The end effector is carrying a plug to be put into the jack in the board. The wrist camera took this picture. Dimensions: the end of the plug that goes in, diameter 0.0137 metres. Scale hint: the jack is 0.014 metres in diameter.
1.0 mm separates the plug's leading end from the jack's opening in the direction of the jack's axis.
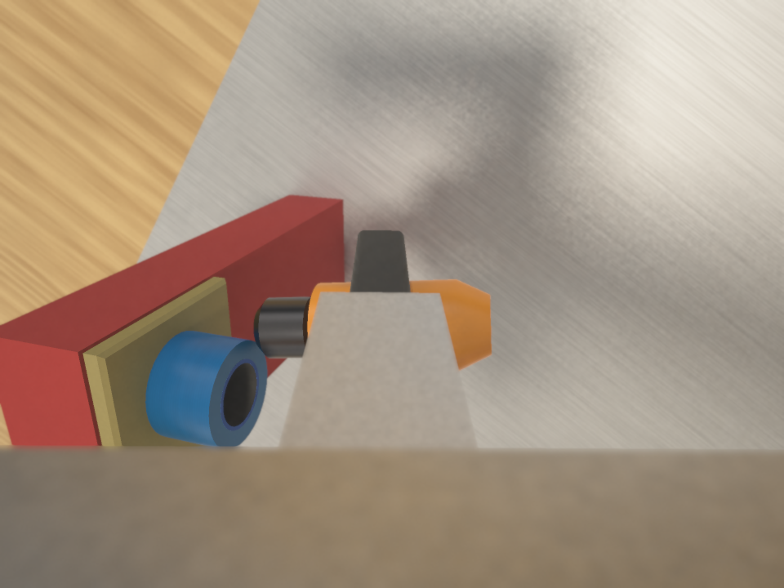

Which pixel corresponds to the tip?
[262, 327]
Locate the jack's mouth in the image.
[240, 394]
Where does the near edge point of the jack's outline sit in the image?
[224, 393]
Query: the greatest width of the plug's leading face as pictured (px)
42 px
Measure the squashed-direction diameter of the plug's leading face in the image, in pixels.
17 px
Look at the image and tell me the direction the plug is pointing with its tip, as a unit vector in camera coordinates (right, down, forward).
[-0.98, 0.02, 0.17]
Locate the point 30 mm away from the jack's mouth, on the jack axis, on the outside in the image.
[369, 419]
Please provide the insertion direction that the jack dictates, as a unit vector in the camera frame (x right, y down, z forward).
[-0.96, -0.12, 0.26]
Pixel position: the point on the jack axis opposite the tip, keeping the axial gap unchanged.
[244, 395]
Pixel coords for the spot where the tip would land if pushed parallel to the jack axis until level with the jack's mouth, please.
[258, 327]
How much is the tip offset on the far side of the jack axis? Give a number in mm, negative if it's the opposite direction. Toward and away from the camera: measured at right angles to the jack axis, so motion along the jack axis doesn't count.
1.6
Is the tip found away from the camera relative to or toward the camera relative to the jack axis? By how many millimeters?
away, 1.6 mm
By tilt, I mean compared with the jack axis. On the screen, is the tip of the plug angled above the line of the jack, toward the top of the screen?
No
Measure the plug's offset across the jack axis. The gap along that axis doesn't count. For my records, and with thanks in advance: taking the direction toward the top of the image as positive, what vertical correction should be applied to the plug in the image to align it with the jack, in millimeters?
-15.3 mm
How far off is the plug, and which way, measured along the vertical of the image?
15.3 mm toward the top
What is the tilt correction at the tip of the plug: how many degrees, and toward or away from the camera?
4° away from the camera
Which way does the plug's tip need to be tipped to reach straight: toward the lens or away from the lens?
Away from the lens, by 4°.
